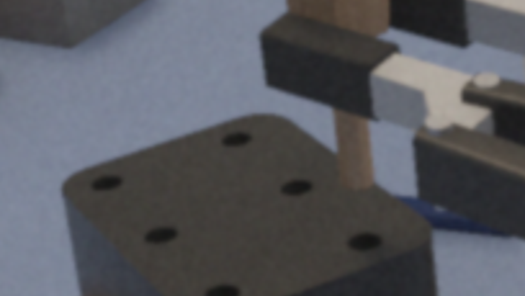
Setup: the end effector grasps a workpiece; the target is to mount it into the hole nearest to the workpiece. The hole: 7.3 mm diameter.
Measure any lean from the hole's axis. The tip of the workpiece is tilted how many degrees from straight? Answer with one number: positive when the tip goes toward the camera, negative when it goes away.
-7°

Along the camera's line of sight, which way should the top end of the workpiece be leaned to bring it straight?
Away from the camera
